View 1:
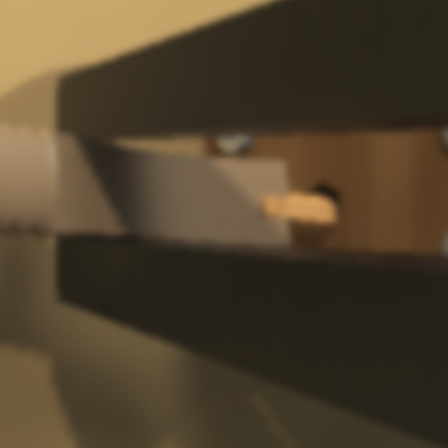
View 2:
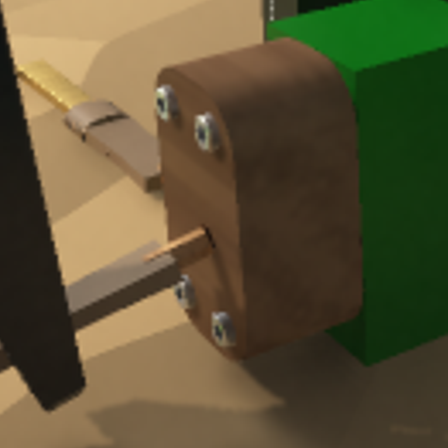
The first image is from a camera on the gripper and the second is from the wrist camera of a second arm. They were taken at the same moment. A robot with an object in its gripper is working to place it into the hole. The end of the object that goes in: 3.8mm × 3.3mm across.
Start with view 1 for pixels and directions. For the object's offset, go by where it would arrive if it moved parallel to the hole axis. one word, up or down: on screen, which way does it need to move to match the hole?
up
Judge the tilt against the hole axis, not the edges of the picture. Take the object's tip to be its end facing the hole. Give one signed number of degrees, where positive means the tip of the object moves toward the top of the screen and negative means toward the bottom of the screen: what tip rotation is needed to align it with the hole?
6
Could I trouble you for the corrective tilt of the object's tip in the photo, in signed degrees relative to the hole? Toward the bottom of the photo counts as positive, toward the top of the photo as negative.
-6°
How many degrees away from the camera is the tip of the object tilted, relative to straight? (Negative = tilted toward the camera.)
-13°
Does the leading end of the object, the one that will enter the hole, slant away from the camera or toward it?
toward
